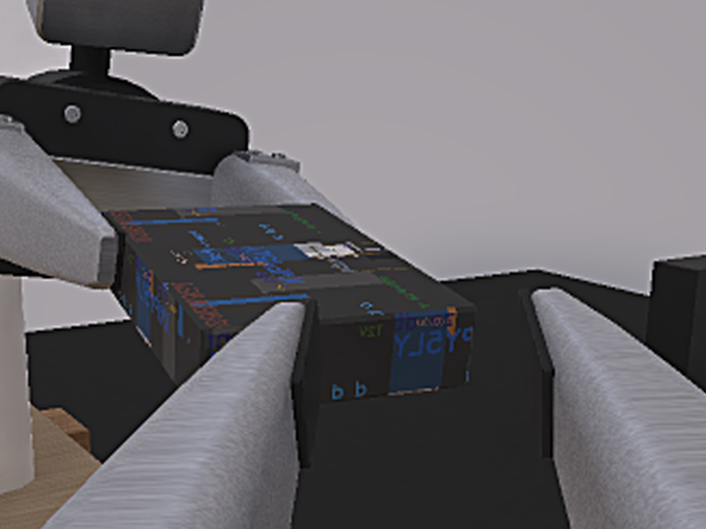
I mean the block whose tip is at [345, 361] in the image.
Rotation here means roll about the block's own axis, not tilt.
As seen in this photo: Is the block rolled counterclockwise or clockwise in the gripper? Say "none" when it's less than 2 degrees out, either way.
Counterclockwise
